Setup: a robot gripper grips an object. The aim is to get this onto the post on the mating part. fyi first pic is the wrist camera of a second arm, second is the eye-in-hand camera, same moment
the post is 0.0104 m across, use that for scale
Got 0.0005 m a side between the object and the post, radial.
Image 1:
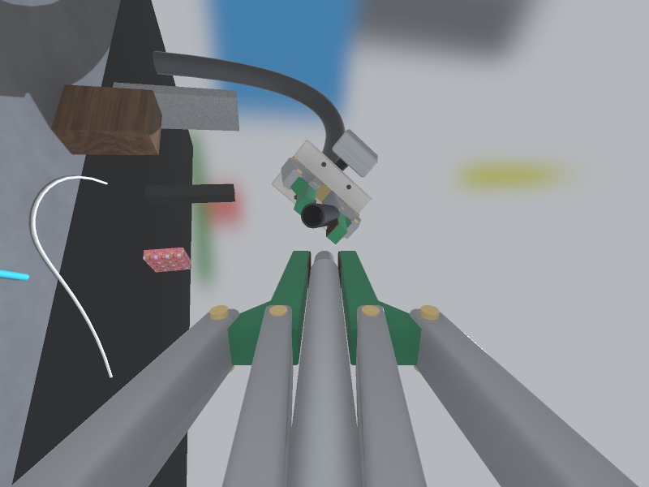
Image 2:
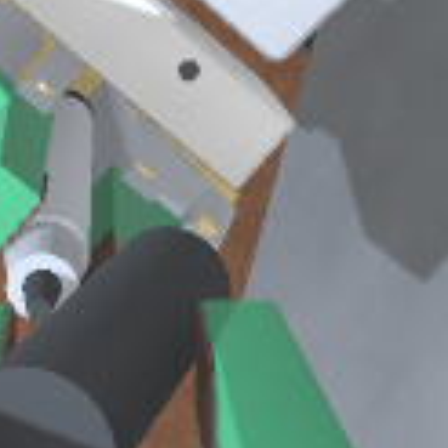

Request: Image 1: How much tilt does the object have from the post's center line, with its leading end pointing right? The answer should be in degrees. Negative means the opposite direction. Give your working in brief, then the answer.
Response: Leading end at (312, 215)
30 mm back along its center line: (325, 215)
If it were straight, that would be at (314, 205)
The difference has a component of 11.8 px right
At about 1.55 px/mm, that's 11.8 / 1.55 = 7.6 mm
Its tail end leans asin(7.6 / 30) = 15° that way, so its leading end points left
Answer: -15
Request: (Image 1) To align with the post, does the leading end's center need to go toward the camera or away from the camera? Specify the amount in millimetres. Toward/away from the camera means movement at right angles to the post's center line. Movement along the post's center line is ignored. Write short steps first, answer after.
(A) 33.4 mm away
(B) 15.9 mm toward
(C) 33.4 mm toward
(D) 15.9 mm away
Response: Image 1: leading end at (312, 215), post at (324, 253)
Image 2: leading end at (171, 285), post at (39, 311)
Let g be the gap along the axis, d the offset away from image 1's camera, and s the offset to the right in image 1
s ≈ -7.6 mm
In image 1 it looks 20.3 mm out along the axis: 0.34 g - 0.94 d - 0.07 s = 20.3
In image 2 it looks -4.8 mm out along the axis: 0.35 g + 0.83 d - 0.44 s = -4.8
Solving: g = 14.3 mm, d = -15.9 mm
Answer: D
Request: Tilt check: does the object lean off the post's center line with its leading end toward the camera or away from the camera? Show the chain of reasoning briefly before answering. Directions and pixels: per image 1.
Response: Leading end at (312, 215)
30 mm back along its center line: (325, 215)
If it were straight, that would be at (314, 205)
The difference has a component of 8.2 px away from the camera
At about 1.53 px/mm, that's 8.2 / 1.53 = 5.4 mm
Its tail end leans asin(5.4 / 30) = 10° that way, so its leading end points toward the camera
Answer: Toward
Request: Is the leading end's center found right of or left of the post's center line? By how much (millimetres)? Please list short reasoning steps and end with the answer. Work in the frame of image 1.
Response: Leading end at (312, 215), post at (324, 253)
Gap along the axis ≈ 14.5 mm
Pushed straight on, it lands at (311, 222)
Its miss has a component of 15.3 px left
Scale that way ≈ 2.0 px/mm
Offset = 15.3 / 2.0 = 7.6 mm
Answer: 7.6 mm left
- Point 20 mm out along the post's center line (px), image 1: (324, 241)
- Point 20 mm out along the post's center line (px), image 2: (30, 374)
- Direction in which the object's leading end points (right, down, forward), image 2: [0.30, -0.27, 0.91]
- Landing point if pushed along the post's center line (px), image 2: (164, 246)
